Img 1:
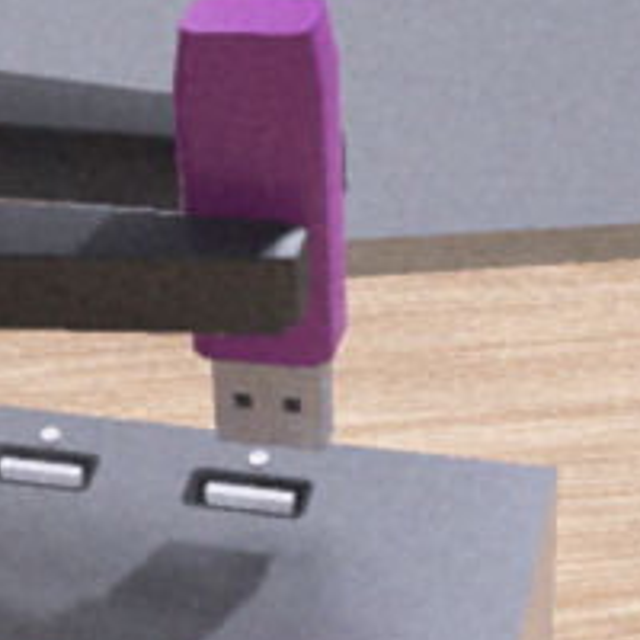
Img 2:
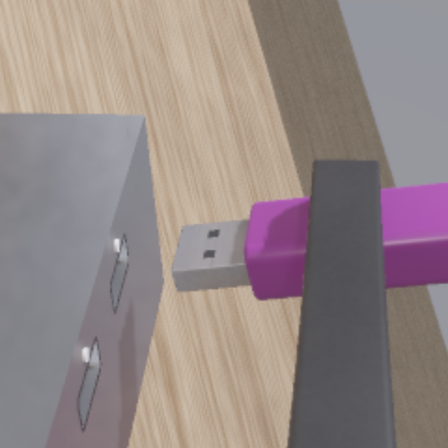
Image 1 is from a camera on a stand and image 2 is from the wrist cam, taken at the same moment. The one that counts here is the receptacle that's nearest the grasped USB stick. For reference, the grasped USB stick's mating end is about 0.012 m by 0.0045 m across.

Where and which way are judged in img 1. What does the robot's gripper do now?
Swing the grasped USB stick's tail end 9° toward the camera, pivoting on its tip. Move the grasped USB stick 3.5 mm left and 0.8 mm away from the camera. Then push it straight in.
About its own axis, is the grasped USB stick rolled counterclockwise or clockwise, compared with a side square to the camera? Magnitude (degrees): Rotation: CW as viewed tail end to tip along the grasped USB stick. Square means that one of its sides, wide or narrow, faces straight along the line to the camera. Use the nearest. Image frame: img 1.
15° clockwise
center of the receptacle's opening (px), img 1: (247, 492)
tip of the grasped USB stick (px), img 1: (275, 436)
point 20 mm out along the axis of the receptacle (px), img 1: (234, 356)
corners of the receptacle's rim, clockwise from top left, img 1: (198, 470), (308, 484), (297, 515), (186, 501)
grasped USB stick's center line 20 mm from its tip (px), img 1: (266, 274)
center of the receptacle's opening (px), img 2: (119, 272)
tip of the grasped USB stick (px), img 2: (179, 258)
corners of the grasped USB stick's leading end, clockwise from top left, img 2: (181, 224), (188, 247), (177, 293), (170, 271)
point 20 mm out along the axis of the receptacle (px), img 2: (248, 274)
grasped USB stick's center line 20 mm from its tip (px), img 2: (304, 246)
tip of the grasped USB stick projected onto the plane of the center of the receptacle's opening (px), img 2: (123, 257)
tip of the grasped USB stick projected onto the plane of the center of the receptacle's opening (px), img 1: (279, 495)
